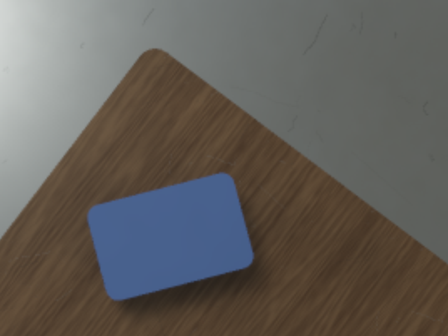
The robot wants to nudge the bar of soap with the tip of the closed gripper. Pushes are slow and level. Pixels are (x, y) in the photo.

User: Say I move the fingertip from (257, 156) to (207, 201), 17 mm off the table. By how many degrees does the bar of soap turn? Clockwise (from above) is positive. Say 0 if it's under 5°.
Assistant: 0
